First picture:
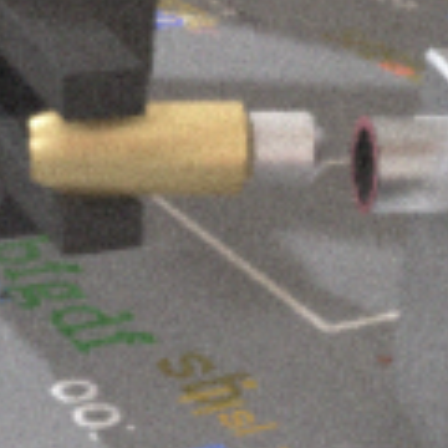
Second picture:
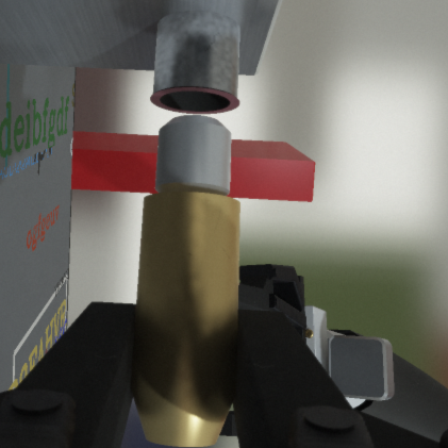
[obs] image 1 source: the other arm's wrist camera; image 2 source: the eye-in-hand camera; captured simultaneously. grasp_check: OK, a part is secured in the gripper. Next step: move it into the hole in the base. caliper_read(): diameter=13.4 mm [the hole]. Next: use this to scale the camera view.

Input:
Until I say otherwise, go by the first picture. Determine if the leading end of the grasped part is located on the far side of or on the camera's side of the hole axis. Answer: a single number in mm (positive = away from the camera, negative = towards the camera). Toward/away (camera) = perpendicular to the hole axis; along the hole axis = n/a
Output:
7.2

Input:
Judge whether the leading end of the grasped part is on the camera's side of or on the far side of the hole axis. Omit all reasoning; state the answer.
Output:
Far side

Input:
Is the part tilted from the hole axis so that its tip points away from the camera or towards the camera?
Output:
Towards

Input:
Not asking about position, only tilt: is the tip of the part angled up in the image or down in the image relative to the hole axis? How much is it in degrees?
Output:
1 degree down
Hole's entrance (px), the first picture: (364, 165)
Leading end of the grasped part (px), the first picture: (318, 148)
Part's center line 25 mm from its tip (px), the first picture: (176, 149)
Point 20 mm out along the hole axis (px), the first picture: (249, 168)
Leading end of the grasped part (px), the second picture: (195, 122)
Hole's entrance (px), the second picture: (194, 101)
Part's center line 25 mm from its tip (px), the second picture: (188, 268)
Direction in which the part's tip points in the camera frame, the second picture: [0.05, -0.95, 0.29]
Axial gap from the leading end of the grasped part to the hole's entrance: 6.3 mm
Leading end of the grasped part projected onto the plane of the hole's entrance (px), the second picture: (197, 88)
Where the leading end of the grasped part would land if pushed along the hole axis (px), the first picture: (352, 148)

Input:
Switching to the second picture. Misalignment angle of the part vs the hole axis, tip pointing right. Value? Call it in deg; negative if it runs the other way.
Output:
0
